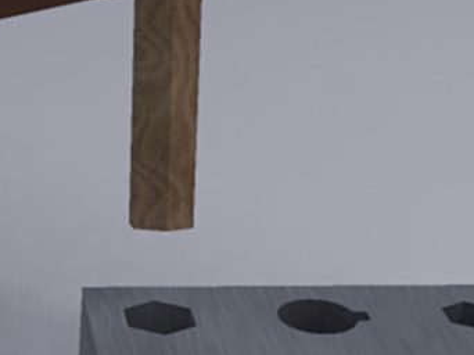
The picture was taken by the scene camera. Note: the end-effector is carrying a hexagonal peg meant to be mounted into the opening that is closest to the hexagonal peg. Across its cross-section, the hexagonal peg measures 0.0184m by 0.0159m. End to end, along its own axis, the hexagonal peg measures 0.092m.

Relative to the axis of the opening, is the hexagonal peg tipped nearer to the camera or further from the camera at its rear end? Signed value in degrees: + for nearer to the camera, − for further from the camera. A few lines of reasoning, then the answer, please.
If it were straight, the hexagonal peg would be seen about 67° from end-on
It's seen about 81° from end-on
Its rear end leans 81 - 67 = 14° further from the camera, so its tip points nearer to the camera
So: -14
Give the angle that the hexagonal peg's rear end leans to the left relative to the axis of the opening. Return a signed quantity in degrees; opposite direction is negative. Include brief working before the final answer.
Tip at (160, 226)
50 mm back along its center line: (166, 32)
If it were straight, that would be at (175, 40)
The difference has a component of 9.2 px to the left
At about 3.95 px/mm, that's 9.2 / 3.95 = 2.3 mm
Its rear end leans asin(2.3 / 50) = 3° that way, so its tip points to the right
So: 3
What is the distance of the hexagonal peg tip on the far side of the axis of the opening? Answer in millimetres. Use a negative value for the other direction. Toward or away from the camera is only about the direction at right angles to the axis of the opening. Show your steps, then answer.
Tip at (160, 226), opening at (159, 317)
Gap along the axis ≈ 22.5 mm
Pushed straight in, it lands at (154, 302)
Its miss has a component of 15.0 px further from the camera
Scale that way ≈ 1.6 px/mm
Offset = 15.0 / 1.6 = 9.4 mm
So: 9.4
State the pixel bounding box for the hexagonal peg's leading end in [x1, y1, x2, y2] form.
[129, 220, 192, 231]
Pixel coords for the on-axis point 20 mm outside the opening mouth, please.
(165, 249)
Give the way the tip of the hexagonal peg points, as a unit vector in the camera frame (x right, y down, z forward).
[0.00, 0.95, 0.31]
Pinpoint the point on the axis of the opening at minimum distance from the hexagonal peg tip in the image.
(165, 240)
